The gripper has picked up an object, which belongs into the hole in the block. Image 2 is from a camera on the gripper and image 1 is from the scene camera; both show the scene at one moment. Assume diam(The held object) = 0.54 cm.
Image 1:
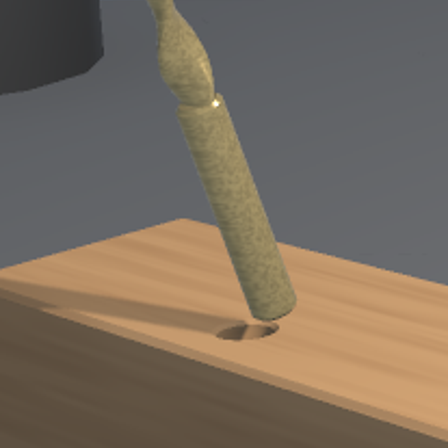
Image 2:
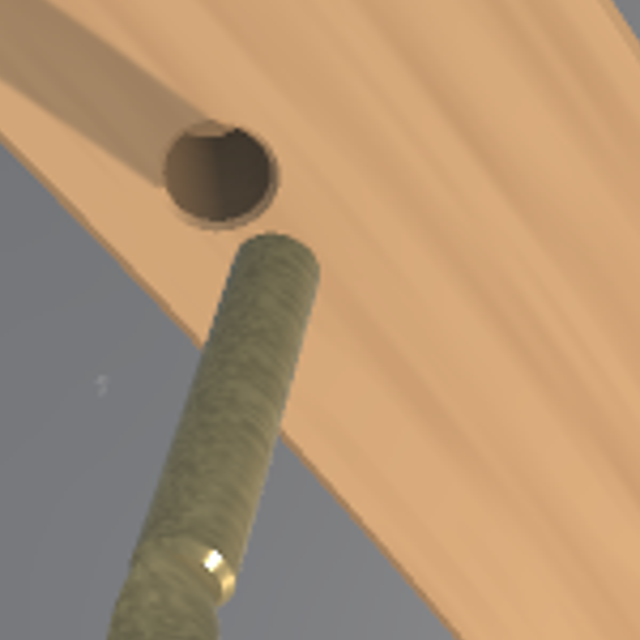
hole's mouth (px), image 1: (245, 329)
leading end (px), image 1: (275, 310)
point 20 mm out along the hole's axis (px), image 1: (231, 158)
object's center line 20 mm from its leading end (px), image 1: (217, 155)
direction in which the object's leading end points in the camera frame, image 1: [0.31, 0.87, 0.38]
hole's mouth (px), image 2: (217, 176)
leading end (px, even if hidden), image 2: (278, 263)
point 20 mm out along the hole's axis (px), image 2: (236, 332)
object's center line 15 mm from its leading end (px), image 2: (229, 424)
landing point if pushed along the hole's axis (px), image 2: (274, 240)
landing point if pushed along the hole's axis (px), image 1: (277, 339)

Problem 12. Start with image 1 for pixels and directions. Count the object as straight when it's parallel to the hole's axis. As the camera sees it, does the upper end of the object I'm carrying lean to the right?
No

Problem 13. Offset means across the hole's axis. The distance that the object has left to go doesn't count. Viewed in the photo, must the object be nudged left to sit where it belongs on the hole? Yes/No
Yes

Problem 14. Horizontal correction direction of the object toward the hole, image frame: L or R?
L

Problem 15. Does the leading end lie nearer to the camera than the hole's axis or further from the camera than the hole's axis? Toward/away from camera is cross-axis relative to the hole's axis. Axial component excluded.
nearer

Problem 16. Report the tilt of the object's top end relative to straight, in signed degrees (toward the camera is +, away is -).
+10°

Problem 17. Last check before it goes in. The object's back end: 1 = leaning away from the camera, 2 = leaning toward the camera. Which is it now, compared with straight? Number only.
2

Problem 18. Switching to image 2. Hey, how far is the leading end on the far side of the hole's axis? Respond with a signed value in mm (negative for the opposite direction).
+4.9

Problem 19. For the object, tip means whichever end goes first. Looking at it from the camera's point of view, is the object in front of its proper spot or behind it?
behind
